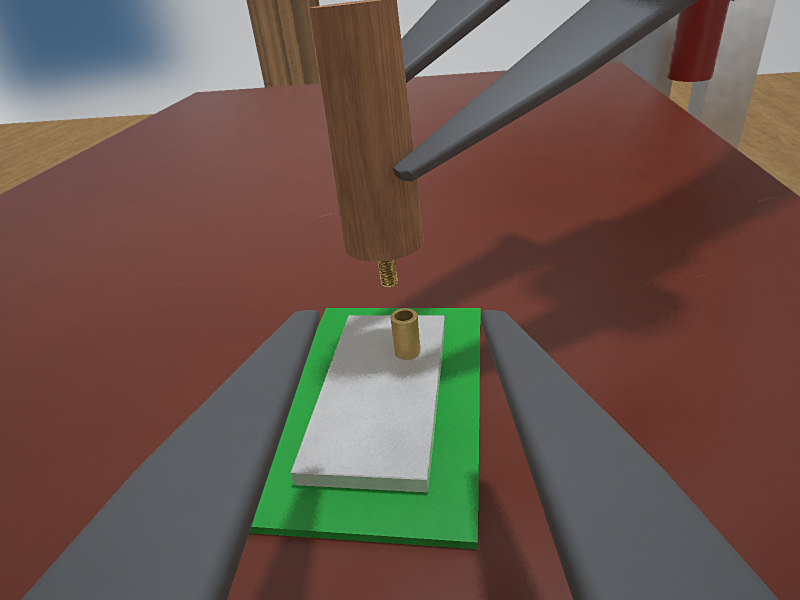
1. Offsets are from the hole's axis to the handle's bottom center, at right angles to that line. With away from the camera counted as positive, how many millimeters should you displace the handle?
-5 mm
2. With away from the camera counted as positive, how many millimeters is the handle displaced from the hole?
5 mm
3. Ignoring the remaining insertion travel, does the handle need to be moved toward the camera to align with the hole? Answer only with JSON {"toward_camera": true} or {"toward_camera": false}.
{"toward_camera": true}
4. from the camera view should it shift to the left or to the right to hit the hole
to the right
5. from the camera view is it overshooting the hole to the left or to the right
to the left
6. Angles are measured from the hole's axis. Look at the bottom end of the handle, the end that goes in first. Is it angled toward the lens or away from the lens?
toward
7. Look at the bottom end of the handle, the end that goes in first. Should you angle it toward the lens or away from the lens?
away
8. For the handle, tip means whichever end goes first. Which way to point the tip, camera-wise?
Away from the camera.
